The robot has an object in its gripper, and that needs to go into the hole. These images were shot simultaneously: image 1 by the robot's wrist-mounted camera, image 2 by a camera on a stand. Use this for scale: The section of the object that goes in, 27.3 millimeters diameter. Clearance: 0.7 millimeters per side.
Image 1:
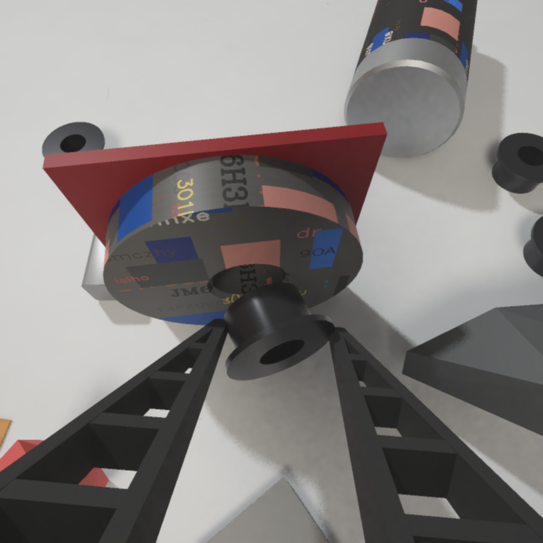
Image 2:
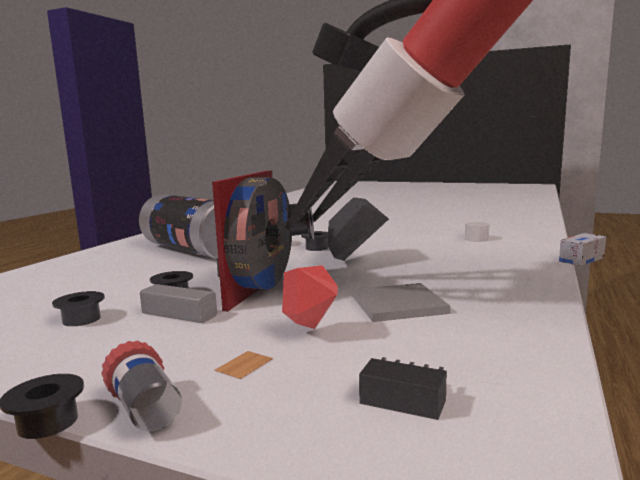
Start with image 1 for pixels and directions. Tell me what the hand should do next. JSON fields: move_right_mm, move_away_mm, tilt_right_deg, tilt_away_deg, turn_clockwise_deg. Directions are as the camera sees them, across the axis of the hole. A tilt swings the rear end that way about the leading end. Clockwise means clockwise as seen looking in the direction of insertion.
{"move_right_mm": -3.5, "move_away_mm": 13.2, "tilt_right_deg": -15, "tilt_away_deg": 6, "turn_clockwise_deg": 0}

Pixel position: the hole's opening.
[249, 284]

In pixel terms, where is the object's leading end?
[262, 307]

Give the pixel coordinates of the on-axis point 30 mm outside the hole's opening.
[257, 360]

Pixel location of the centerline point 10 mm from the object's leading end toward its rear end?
[273, 332]

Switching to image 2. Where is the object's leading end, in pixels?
[290, 220]

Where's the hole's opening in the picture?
[273, 235]

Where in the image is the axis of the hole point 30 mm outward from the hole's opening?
[306, 236]

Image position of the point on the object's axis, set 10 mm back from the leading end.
[302, 218]

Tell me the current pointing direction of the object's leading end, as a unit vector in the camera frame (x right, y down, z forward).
[-0.99, 0.11, 0.07]

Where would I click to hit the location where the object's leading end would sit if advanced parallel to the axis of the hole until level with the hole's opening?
[274, 219]

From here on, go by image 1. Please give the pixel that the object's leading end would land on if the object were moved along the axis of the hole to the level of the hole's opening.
[257, 267]

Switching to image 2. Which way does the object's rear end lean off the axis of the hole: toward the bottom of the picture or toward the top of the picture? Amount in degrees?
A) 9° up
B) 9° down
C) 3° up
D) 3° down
A

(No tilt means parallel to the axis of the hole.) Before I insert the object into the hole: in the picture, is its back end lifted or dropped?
Lifted
